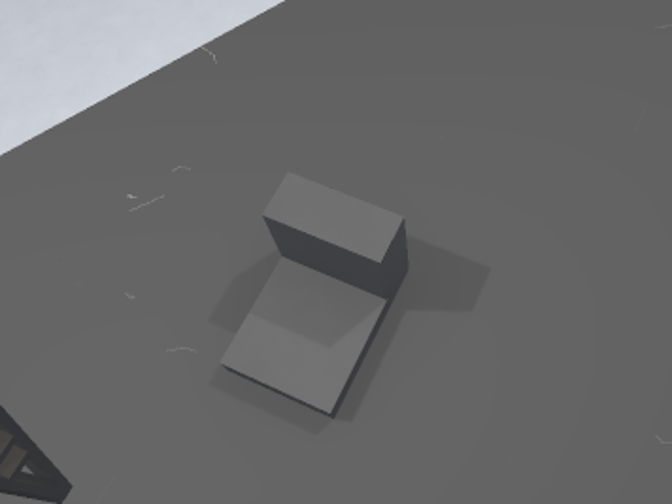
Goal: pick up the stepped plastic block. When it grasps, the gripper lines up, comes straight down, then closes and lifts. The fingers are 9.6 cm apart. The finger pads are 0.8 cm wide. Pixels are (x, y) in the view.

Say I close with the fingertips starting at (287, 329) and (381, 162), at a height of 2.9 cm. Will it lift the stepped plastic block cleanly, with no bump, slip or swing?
Yes.
